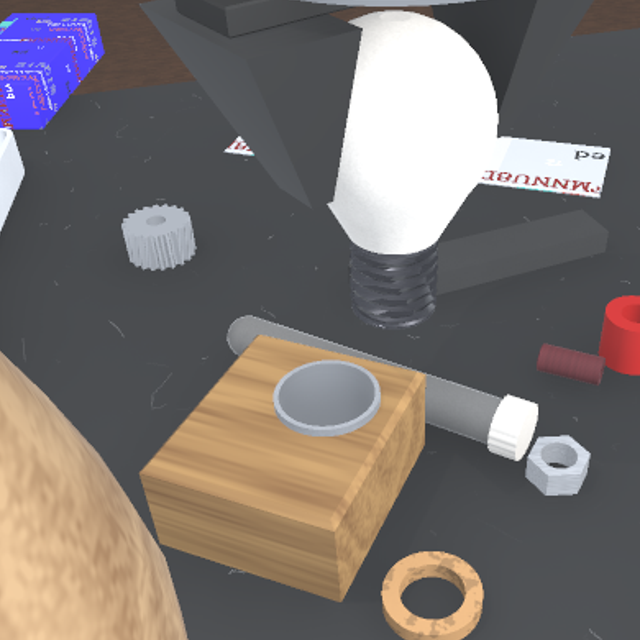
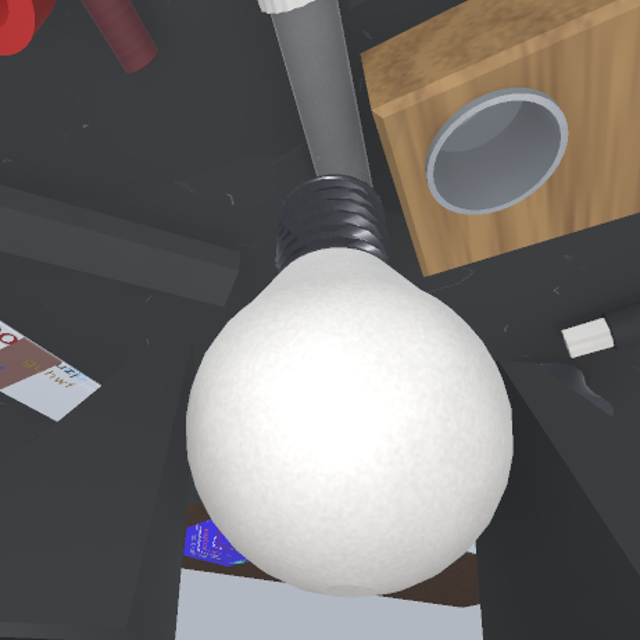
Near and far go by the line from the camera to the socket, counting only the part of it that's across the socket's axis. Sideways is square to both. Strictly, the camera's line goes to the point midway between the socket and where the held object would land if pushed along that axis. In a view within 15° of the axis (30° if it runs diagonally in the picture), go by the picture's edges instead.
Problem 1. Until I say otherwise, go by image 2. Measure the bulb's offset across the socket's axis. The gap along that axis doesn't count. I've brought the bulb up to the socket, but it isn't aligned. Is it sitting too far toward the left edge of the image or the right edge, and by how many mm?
The left edge, 38.0 mm

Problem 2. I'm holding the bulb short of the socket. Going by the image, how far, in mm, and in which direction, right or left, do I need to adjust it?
38.0 mm, right
